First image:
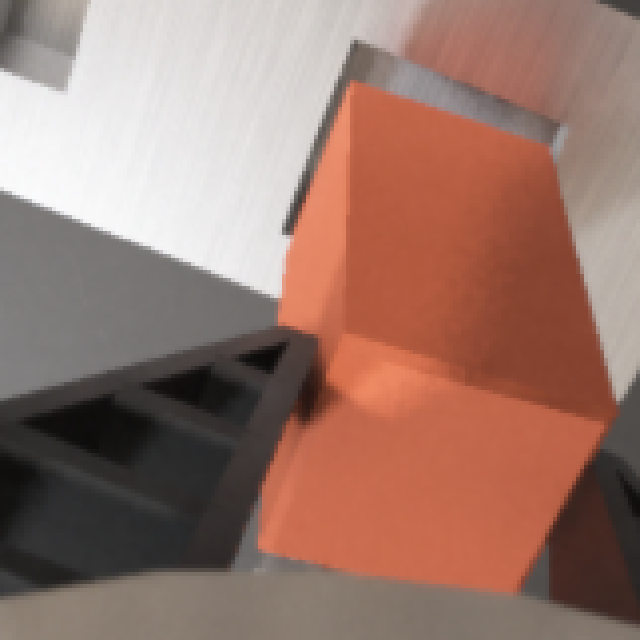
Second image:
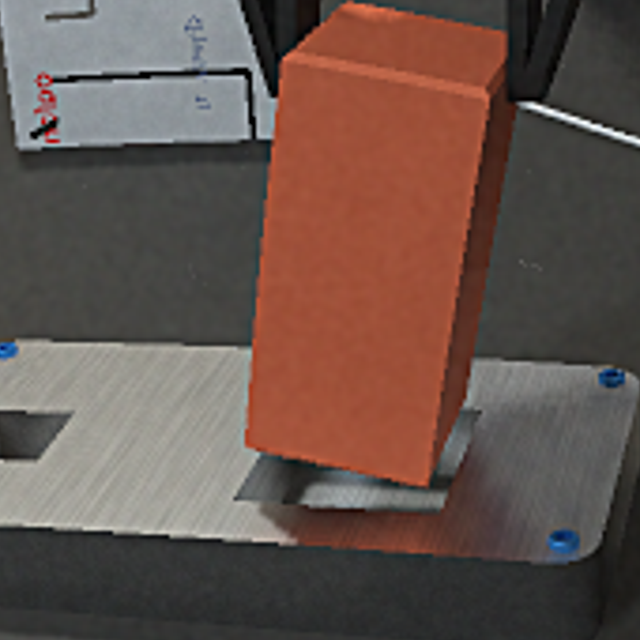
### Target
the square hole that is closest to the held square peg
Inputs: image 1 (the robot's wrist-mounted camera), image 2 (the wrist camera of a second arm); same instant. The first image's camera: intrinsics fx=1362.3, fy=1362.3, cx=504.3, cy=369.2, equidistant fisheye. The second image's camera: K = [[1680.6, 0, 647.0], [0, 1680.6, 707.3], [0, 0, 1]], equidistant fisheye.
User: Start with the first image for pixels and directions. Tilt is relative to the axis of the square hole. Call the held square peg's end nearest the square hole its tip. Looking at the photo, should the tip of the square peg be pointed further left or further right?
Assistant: It should be pointed further right.
